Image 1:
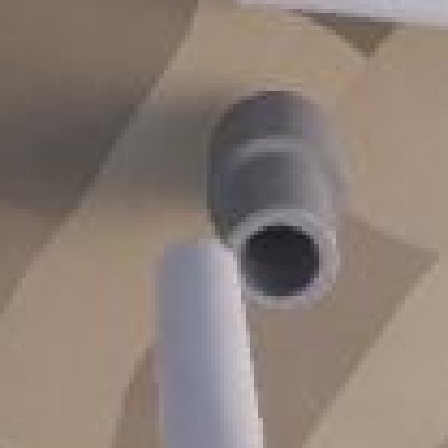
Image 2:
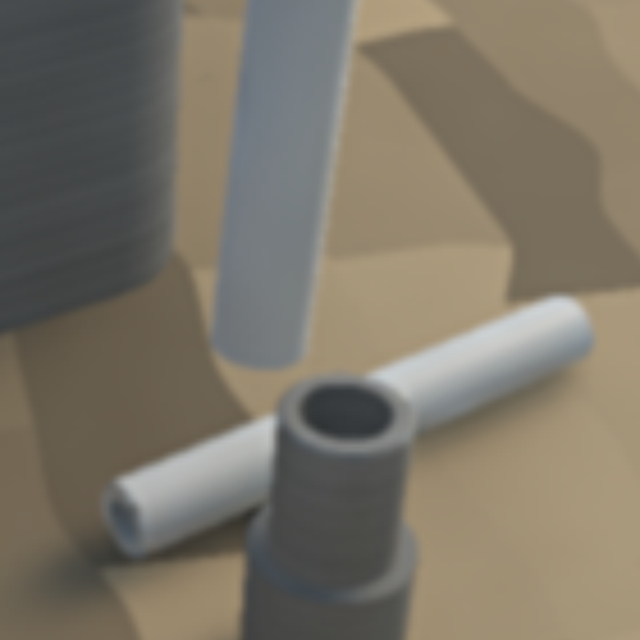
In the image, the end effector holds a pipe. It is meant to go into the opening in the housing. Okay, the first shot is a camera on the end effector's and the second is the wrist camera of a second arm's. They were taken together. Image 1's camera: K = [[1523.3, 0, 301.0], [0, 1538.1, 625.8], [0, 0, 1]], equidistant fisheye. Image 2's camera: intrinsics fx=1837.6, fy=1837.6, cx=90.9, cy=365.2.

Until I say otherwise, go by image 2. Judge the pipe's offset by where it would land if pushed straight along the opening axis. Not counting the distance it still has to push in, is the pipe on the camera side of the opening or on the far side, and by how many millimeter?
On the camera side, 5 mm.
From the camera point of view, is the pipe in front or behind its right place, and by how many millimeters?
In front, 5 mm
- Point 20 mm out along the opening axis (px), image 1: [283, 348]
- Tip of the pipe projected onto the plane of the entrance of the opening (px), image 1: [198, 234]
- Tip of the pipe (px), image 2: [258, 343]
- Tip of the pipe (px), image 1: [195, 275]
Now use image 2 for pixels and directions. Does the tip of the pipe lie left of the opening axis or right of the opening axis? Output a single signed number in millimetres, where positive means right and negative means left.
-9
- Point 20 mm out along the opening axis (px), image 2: [366, 231]
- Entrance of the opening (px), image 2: [346, 411]
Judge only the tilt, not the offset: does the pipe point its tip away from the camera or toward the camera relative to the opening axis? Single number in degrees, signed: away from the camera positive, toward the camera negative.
-3.0
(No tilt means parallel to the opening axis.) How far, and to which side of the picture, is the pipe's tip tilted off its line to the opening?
2.6° to the left
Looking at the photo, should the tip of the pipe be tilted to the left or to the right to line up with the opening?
To the right.
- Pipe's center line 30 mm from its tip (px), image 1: [210, 426]
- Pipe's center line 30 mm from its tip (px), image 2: [298, 30]
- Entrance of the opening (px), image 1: [279, 261]
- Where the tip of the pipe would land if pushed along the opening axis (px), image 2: [252, 432]
